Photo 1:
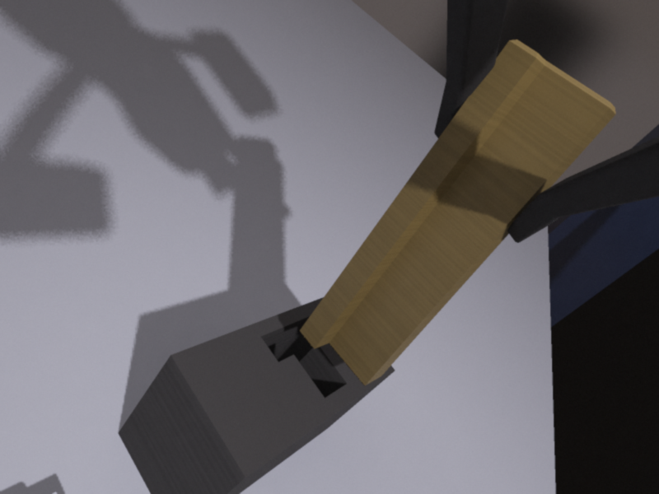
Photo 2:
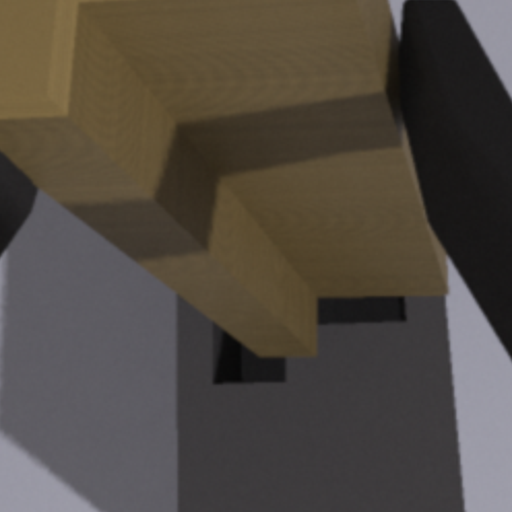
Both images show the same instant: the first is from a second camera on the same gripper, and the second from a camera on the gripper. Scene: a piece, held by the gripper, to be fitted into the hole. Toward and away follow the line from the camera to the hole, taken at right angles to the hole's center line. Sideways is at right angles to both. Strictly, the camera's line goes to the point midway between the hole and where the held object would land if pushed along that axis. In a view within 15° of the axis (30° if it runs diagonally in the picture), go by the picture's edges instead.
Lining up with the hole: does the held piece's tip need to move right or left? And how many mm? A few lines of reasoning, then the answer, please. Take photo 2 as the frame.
Tip at [353, 260], hole at [306, 279]
Gap along the axis ≈ 15.6 mm
Pushed straight in, it lands at [355, 276]
Its miss has a component of 49.2 px right
Scale that way ≈ 5.83 px/mm
Offset = 49.2 / 5.83 = 8.4 mm
So: Left, 8.4 mm

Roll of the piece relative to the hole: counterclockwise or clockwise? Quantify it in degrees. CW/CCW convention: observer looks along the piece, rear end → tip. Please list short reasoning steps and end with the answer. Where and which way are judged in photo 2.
Across its tip, its midline runs from [270, 262] to [439, 259]
Matched to the hole, that would run from [270, 266] to [439, 255]
So it's rolled about 2° clockwise
So: Clockwise, 2°

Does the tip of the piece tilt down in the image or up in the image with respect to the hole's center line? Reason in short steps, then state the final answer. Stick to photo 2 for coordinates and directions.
Tip at [353, 260]
50 mm back along its center line: [302, 173]
If it were straight, that would be at [344, 192]
The difference has a component of 20.2 px up in the image
At about 8.03 px/mm, that's 20.2 / 8.03 = 2.5 mm
Its rear end leans asin(2.5 / 50) = 3° that way, so its tip points down in the image
So: Down

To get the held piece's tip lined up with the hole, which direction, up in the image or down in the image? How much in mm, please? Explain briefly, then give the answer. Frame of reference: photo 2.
Tip at [353, 260], hole at [306, 279]
Gap along the axis ≈ 15.6 mm
Pushed straight in, it lands at [355, 276]
Its miss has a component of 2.6 px up in the image
Scale that way ≈ 5.96 px/mm
Offset = 2.6 / 5.96 = 0.4 mm
So: Down, 0.4 mm

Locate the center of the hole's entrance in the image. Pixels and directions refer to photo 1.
[311, 356]

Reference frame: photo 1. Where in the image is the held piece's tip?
[346, 352]

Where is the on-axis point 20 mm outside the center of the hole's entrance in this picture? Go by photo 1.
[338, 329]

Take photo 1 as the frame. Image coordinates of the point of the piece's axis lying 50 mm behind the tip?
[423, 258]

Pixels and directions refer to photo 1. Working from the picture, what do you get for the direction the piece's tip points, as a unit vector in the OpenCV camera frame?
[-0.50, 0.74, 0.45]

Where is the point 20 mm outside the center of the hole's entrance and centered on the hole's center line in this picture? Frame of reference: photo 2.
[299, 260]

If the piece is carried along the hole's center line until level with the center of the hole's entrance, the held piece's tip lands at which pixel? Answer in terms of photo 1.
[324, 373]
